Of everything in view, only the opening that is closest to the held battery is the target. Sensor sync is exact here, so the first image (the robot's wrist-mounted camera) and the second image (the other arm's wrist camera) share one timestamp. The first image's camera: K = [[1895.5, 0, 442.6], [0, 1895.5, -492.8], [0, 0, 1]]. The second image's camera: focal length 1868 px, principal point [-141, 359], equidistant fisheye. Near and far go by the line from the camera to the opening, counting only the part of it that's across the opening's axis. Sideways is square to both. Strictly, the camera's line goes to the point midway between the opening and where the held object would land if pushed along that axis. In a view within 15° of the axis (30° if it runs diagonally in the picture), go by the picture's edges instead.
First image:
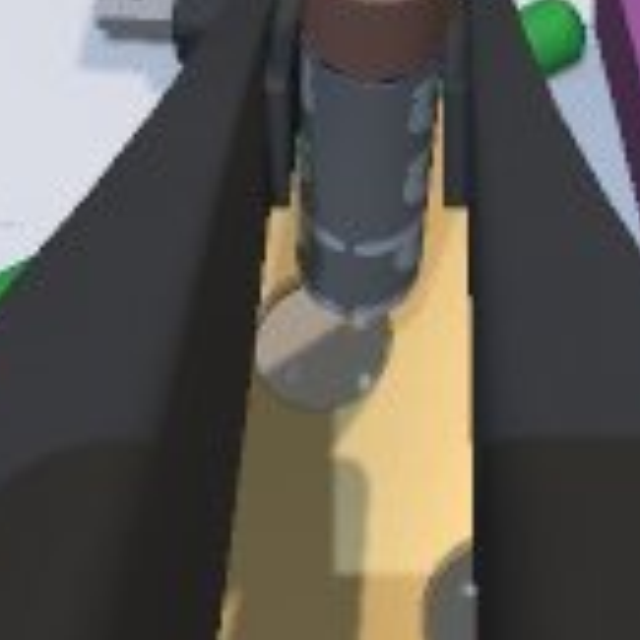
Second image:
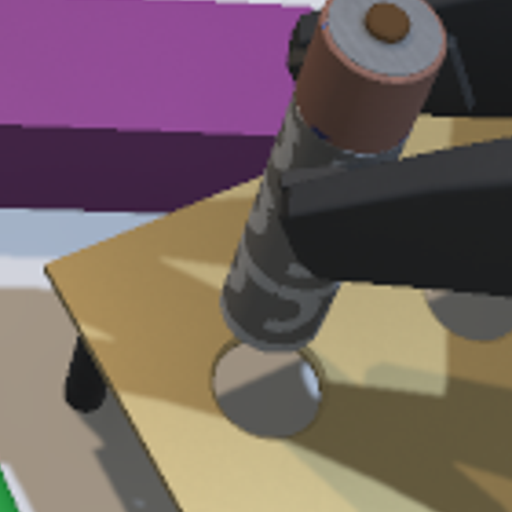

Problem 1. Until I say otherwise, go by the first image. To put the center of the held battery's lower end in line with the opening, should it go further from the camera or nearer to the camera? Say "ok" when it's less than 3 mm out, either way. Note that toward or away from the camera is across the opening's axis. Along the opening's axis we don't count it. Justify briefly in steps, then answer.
The first image: bottom at [358, 260], opening at [320, 338]
The second image: bottom at [271, 309], opening at [269, 384]
Let g be the gap along the axis, d the offset away from the first image's camera, and s the offset to the right in the first image
s ≈ 3.7 mm
In the first image it looks 5.6 mm out along the axis: 0.44 g + 0.9 d - 0.02 s = 5.6
In the second image it looks 6.6 mm out along the axis: 0.47 g - 0.39 d + 0.79 s = 6.6
Solving: g = 9.3 mm, d = 1.8 mm
Answer: ok
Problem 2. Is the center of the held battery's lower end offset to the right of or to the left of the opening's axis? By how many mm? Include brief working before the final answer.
Bottom at [358, 260], opening at [320, 338]
Gap along the axis ≈ 9.3 mm
Pushed straight in, it lands at [361, 314]
Its miss has a component of 43.3 px to the right
Scale that way ≈ 11.59 px/mm
Offset = 43.3 / 11.59 = 3.7 mm
Answer: Right, 3.7 mm
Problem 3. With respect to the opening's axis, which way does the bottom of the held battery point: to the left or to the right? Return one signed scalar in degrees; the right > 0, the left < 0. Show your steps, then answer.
Bottom at [358, 260]
30 mm back along its center line: [372, 53]
If it were straight, that would be at [347, 53]
The difference has a component of 25.7 px to the right
At about 13.59 px/mm, that's 25.7 / 13.59 = 1.9 mm
Its upper end leans asin(1.9 / 30) = 4° that way, so its bottom points to the left
Answer: -4
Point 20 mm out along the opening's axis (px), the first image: [309, 217]
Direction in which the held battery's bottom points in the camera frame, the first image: [-0.06, 0.76, 0.64]
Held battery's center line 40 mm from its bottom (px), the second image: [373, 58]
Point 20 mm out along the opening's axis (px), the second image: [314, 294]
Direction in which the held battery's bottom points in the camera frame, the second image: [-0.03, 0.48, 0.87]
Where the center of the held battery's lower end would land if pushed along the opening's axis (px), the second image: [251, 350]
